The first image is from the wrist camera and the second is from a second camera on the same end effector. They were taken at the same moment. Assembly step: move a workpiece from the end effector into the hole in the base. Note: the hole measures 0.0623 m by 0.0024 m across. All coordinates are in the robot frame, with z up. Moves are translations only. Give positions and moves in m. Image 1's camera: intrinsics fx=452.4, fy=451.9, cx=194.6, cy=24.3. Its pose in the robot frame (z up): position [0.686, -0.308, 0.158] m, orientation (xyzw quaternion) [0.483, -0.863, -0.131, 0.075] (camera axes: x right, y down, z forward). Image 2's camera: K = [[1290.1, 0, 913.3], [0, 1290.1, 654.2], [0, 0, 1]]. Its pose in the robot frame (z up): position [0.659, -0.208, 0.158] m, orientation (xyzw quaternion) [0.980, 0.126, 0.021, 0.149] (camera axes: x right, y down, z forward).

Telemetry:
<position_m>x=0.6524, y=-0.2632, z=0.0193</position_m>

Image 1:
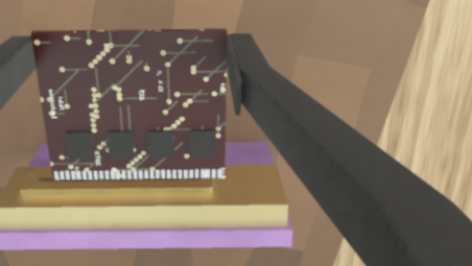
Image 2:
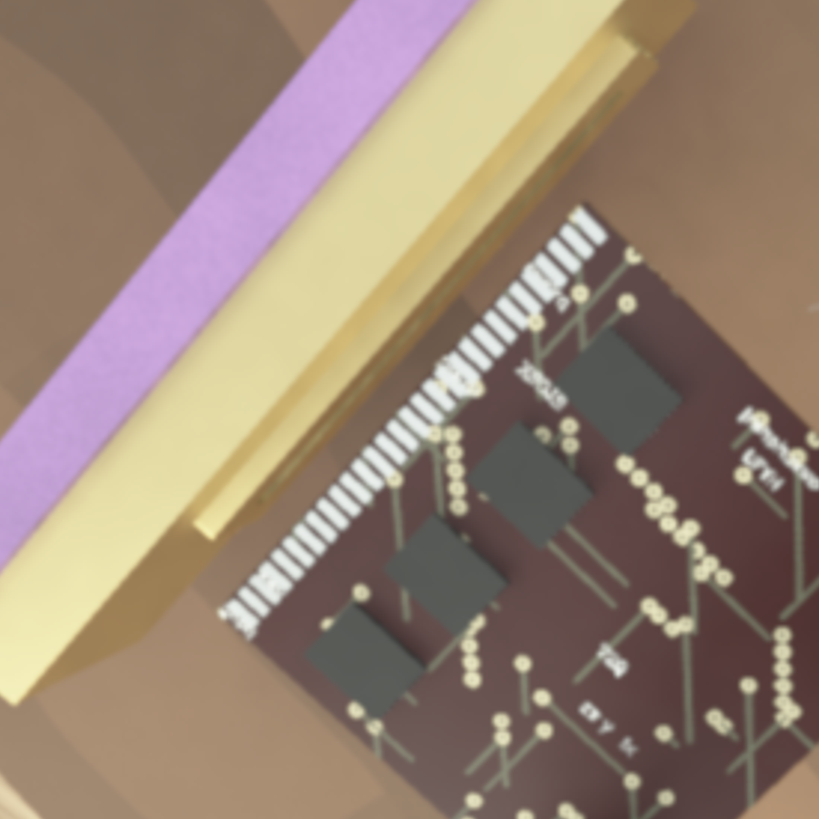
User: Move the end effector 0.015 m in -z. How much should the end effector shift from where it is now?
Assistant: x=0.0000, y=0.0000, z=-0.0150

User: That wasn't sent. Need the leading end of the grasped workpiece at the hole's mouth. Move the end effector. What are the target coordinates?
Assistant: x=0.6519, y=-0.2522, z=0.0113
